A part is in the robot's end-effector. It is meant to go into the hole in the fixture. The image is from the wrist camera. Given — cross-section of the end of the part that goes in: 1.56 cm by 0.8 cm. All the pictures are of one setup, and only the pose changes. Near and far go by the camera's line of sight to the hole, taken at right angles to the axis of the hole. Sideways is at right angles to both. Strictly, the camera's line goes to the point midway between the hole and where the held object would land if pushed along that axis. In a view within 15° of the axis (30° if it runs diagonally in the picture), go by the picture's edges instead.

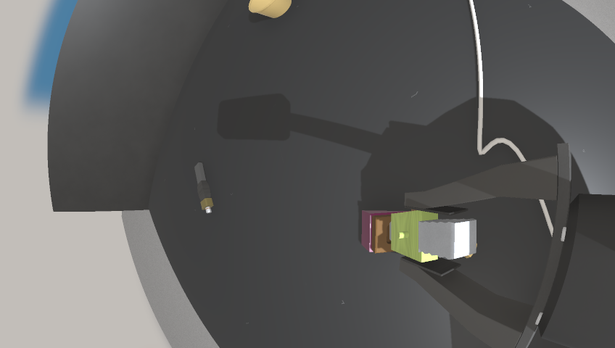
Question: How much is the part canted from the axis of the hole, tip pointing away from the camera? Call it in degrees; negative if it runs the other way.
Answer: -2
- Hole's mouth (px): (391, 234)
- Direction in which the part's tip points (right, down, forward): [-0.09, 0.17, 0.98]

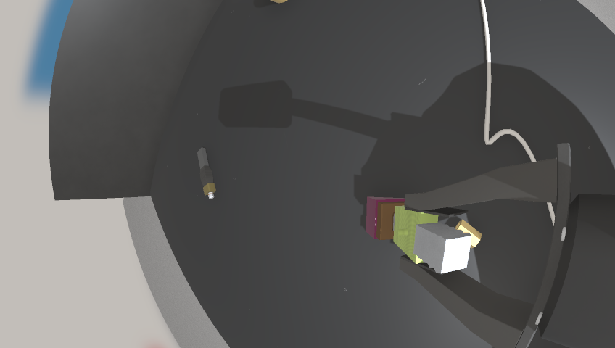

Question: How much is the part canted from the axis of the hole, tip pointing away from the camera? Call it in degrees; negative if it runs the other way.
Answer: 0
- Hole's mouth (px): (396, 221)
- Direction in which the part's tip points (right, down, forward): [0.02, 0.00, 1.00]

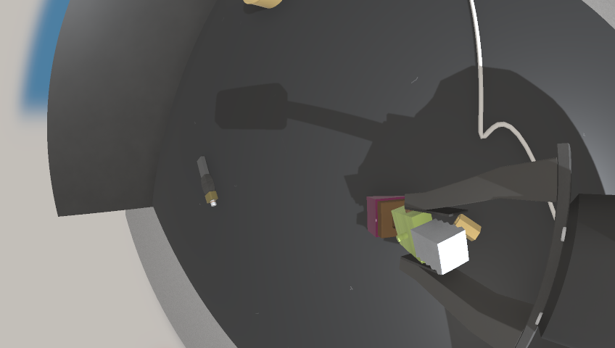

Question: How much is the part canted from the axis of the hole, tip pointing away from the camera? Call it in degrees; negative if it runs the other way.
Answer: +3
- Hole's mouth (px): (397, 219)
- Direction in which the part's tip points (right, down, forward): [0.06, 0.03, 1.00]

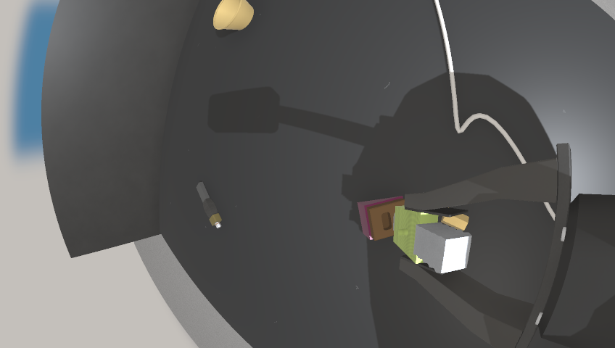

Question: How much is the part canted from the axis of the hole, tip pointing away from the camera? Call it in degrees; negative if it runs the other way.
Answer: 0
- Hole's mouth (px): (386, 221)
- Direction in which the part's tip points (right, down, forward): [0.02, 0.00, 1.00]

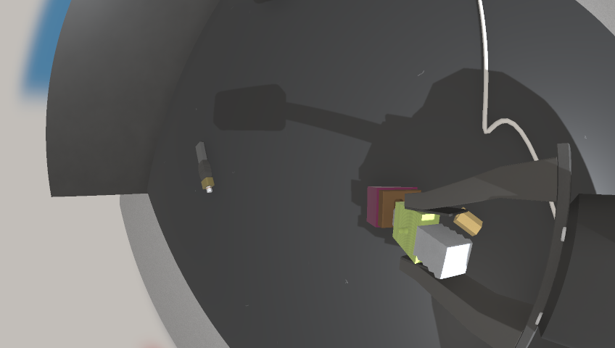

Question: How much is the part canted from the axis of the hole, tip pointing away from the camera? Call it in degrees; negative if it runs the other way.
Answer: -2
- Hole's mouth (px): (398, 208)
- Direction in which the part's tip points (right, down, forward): [0.00, -0.10, 1.00]

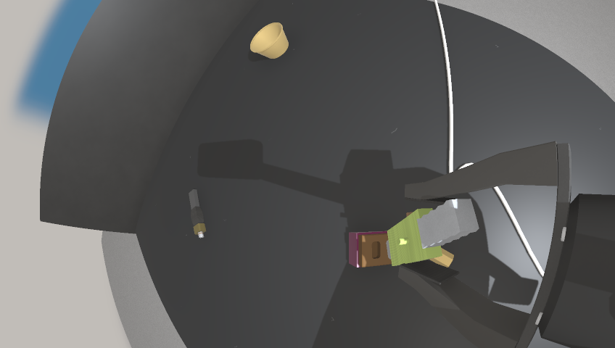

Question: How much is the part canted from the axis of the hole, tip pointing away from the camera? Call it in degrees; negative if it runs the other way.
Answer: -1
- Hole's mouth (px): (376, 250)
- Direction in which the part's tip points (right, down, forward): [-0.17, 0.49, 0.85]

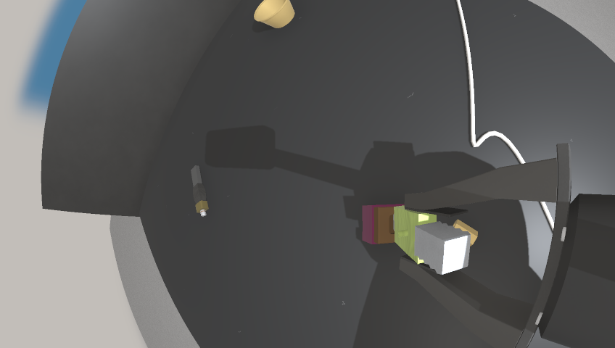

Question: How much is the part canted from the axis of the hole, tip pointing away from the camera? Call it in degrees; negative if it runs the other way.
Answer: +1
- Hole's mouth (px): (393, 224)
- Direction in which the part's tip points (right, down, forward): [0.02, 0.00, 1.00]

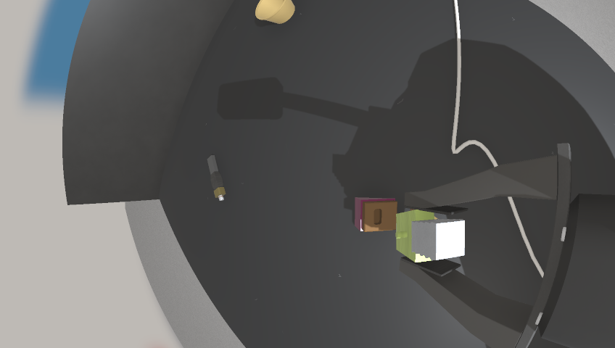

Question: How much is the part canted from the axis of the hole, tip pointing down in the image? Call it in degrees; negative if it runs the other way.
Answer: +11
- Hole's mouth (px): (377, 216)
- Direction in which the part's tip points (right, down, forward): [0.10, 0.19, 0.98]
